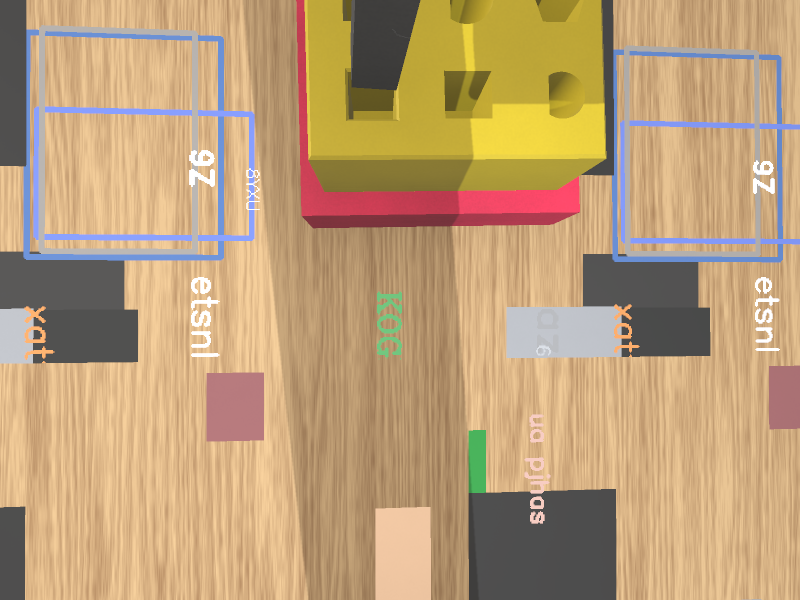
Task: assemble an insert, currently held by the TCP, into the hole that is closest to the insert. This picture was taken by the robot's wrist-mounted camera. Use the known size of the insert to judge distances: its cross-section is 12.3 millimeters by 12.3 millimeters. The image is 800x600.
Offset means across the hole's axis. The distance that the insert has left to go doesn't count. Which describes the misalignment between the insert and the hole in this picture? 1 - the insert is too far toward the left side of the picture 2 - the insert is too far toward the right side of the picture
2
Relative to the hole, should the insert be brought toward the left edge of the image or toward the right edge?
It should be brought toward the left edge.
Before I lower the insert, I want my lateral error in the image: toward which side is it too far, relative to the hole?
The right.
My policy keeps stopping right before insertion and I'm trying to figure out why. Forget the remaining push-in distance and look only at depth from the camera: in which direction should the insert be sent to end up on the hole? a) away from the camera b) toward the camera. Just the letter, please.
b
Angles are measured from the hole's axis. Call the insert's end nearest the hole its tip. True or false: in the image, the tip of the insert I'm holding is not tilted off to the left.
False
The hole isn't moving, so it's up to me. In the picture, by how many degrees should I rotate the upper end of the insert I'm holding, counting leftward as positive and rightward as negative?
6°
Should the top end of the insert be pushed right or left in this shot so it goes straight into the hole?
Left.
